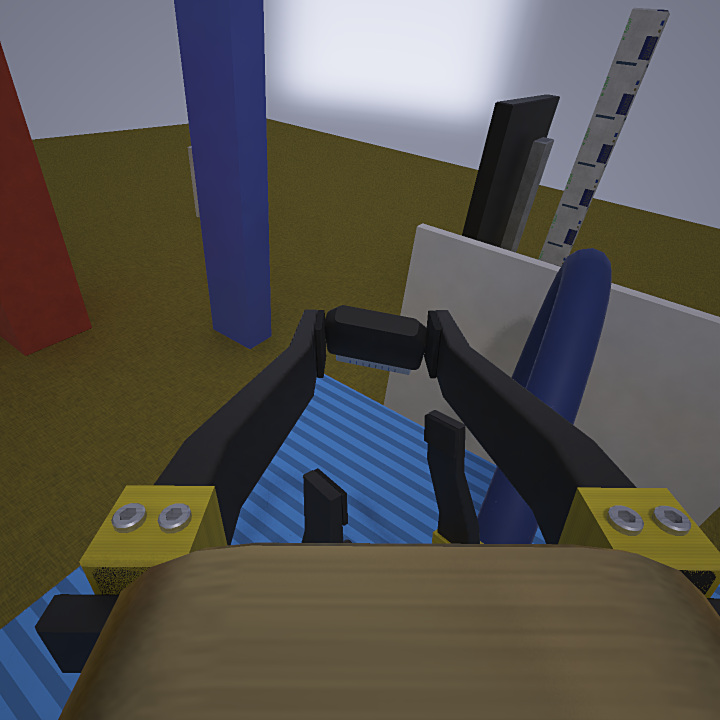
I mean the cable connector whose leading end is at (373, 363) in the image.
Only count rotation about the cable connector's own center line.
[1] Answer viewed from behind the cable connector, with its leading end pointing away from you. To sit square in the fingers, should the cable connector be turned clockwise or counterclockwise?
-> Counterclockwise
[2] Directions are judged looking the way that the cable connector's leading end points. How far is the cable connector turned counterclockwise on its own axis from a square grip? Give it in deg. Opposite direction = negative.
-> -12
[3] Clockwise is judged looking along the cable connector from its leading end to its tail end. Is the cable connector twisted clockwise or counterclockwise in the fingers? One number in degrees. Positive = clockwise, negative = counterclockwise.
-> -12
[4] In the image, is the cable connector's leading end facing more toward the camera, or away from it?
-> Away
